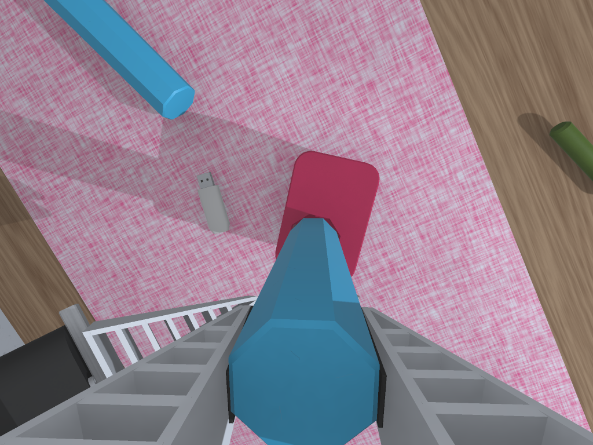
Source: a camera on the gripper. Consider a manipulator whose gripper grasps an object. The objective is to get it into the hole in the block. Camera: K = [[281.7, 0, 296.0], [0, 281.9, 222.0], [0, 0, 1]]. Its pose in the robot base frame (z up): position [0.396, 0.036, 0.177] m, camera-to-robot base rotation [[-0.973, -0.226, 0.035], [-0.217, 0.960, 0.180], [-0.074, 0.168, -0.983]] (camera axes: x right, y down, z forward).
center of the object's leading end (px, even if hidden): [313, 240]
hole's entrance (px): [313, 240]
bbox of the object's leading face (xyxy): [291, 219, 334, 260]
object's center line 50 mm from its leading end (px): [311, 262]
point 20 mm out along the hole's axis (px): [313, 247]
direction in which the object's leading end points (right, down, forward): [0.07, -0.17, 0.98]
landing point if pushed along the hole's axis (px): [313, 240]
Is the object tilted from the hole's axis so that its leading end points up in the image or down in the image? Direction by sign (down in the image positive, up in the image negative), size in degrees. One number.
0
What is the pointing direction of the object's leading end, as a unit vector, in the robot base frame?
[0.00, 0.00, -1.00]
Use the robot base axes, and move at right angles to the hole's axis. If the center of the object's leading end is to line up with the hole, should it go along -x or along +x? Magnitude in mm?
-x, 0.5 mm
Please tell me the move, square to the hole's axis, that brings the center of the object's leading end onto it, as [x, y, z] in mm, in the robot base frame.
[-0.5, 0.0, 0.0]
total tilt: 0°
